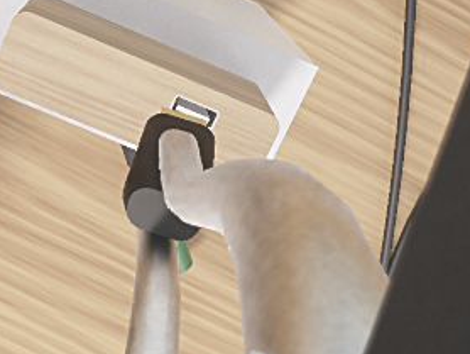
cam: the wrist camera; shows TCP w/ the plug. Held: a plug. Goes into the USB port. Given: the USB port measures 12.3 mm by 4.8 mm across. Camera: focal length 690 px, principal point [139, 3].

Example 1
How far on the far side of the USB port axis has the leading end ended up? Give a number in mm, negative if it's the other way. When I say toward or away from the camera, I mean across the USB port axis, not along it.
-2.8

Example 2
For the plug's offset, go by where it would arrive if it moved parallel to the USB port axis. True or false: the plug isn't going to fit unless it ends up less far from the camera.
False

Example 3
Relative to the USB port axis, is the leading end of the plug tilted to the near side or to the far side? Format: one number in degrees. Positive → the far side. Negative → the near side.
+2

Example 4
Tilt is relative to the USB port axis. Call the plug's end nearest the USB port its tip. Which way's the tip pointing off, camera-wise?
Away from the camera.

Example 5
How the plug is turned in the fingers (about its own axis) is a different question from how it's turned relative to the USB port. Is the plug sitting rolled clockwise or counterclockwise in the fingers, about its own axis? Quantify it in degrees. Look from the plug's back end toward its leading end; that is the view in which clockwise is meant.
0°

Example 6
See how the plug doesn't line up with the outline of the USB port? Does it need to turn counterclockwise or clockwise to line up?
clockwise

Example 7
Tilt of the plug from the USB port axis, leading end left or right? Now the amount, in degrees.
7° right

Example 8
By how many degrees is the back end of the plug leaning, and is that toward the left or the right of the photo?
7°, toward the left.

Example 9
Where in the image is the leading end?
[182, 121]

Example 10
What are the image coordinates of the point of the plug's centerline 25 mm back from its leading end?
[174, 159]

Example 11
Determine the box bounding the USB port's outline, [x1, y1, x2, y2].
[170, 95, 218, 128]

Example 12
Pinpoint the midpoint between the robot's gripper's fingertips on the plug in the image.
[166, 178]

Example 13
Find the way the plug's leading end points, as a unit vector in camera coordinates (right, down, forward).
[0.13, -0.17, 0.98]

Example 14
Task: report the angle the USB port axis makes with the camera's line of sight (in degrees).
20

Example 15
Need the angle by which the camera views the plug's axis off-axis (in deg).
20

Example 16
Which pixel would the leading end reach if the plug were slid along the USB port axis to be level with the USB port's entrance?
[179, 105]
